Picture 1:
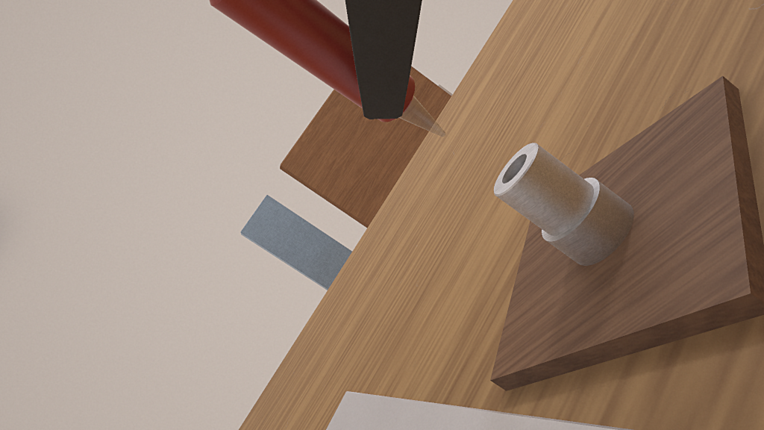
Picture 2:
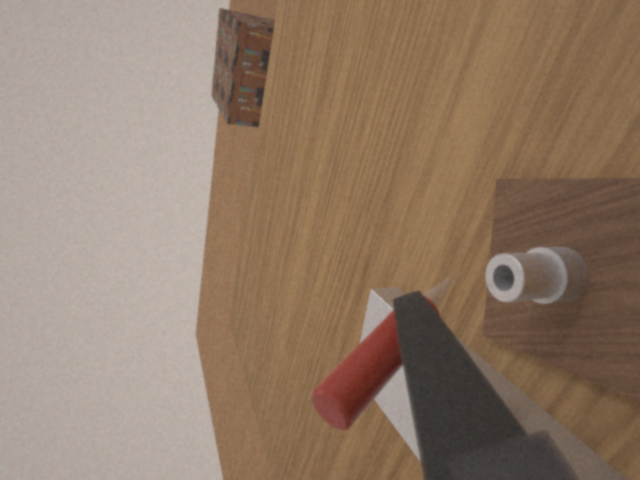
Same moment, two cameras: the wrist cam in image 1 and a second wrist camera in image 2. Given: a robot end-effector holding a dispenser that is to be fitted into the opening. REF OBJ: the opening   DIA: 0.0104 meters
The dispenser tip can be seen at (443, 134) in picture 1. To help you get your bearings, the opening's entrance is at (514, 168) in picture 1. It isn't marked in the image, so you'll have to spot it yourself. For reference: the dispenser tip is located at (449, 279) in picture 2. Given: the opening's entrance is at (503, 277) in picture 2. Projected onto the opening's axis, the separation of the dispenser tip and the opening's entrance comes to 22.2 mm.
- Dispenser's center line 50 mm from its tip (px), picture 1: (307, 33)
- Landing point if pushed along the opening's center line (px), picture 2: (493, 277)
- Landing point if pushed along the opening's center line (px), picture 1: (503, 178)
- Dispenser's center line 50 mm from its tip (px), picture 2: (373, 363)
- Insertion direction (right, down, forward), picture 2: [0.91, -0.01, 0.42]
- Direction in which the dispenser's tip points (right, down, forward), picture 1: [0.69, 0.35, 0.63]
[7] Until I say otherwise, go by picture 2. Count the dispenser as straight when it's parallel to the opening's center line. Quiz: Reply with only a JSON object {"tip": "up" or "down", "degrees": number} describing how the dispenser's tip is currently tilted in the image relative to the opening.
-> {"tip": "up", "degrees": 28}
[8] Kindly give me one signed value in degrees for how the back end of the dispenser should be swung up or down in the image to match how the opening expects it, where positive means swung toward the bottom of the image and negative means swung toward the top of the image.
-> -28°
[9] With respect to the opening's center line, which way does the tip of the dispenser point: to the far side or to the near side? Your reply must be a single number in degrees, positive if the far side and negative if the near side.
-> +15
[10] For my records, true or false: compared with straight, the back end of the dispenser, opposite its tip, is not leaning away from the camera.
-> True
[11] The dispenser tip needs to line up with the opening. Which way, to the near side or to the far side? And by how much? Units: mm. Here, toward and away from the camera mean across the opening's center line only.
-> Near side, 5 mm
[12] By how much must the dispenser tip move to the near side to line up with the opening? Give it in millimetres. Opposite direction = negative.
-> +5
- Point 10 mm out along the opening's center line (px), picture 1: (486, 148)
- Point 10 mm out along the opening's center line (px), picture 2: (483, 279)
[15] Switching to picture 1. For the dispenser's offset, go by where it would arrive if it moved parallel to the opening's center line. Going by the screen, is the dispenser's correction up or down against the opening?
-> The correction is up on the screen.
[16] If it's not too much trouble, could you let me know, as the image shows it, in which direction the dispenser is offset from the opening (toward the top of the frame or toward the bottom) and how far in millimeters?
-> Toward the bottom of the frame, 4 mm
